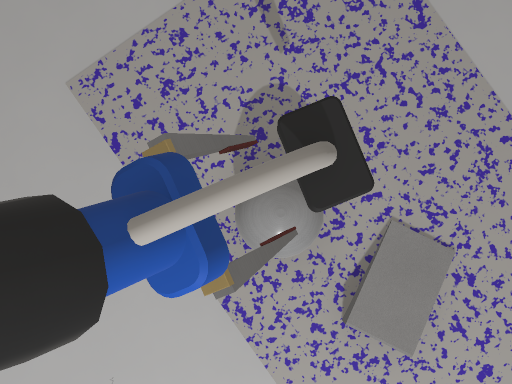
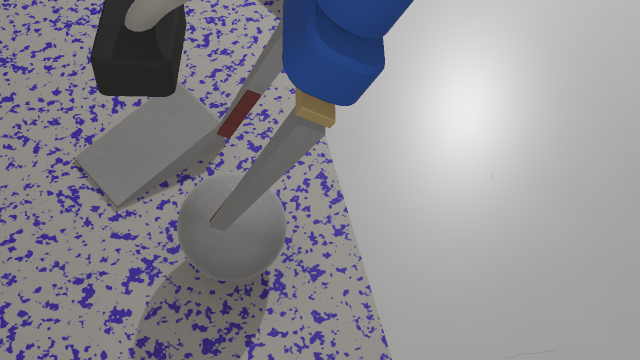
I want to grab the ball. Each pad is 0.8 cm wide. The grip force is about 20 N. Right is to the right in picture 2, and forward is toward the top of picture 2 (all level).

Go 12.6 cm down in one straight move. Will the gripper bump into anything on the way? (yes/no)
yes
